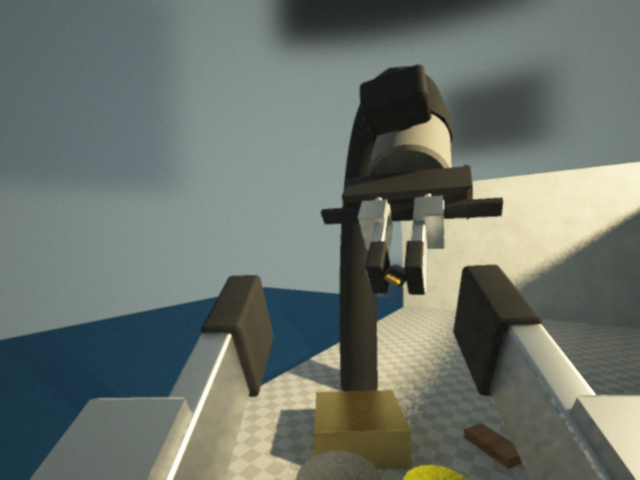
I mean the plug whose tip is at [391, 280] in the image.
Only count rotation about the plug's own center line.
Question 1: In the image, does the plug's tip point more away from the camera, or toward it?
Toward
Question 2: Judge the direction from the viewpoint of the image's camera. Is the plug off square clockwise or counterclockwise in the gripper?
Clockwise
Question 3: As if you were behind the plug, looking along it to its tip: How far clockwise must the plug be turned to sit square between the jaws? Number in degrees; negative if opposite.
27
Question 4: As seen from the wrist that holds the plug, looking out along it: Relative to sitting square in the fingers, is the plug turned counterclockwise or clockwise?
Counterclockwise
